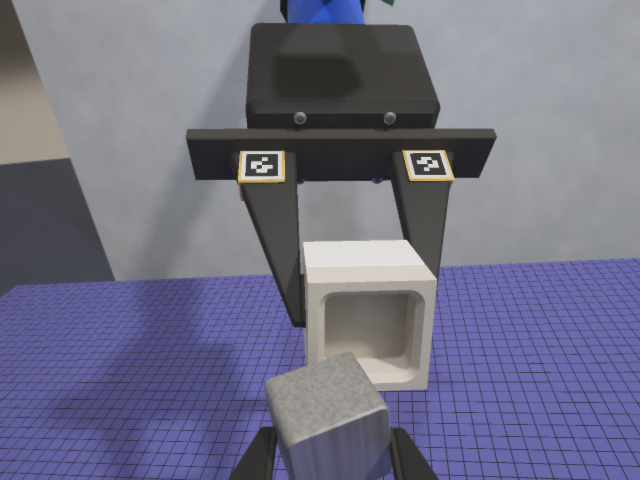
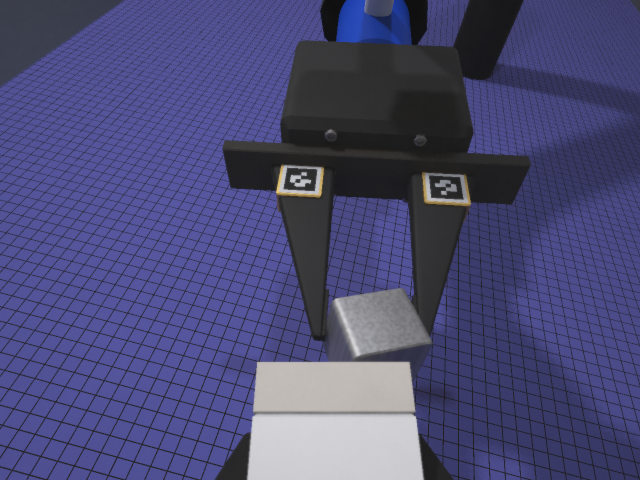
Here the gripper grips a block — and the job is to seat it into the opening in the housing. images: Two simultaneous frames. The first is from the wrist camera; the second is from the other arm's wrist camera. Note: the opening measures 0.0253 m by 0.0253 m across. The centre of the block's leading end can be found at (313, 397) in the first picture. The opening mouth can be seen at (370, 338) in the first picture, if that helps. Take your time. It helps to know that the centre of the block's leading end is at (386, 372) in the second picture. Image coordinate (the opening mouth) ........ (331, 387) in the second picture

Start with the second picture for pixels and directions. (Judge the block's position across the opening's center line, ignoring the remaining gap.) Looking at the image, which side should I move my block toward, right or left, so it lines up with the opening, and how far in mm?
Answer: Left, 15 mm
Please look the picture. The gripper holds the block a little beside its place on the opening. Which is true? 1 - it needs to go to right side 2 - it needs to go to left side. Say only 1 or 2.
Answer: 2
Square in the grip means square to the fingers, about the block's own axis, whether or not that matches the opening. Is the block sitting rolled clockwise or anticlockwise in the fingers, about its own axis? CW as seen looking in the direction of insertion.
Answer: anticlockwise
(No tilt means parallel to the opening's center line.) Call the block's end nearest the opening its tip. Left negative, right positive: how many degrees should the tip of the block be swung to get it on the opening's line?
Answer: -17°
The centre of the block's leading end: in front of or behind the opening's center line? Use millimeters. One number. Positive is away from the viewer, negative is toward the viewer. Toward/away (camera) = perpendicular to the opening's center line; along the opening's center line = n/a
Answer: 14
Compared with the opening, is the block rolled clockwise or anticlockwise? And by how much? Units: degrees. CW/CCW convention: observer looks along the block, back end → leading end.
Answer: anticlockwise, 9°
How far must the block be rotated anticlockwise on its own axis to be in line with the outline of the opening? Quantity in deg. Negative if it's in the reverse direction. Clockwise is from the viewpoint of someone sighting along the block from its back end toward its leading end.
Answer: -9
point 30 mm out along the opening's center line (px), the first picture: (394, 411)
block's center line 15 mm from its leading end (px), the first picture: (335, 441)
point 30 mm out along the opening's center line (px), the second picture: (330, 287)
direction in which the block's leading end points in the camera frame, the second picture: [0.28, 0.69, -0.66]
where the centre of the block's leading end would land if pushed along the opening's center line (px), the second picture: (388, 402)
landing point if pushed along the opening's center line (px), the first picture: (312, 378)
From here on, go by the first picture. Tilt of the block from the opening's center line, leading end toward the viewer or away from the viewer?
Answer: toward
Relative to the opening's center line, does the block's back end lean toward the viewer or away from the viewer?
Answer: away
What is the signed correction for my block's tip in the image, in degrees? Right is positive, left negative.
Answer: 15°
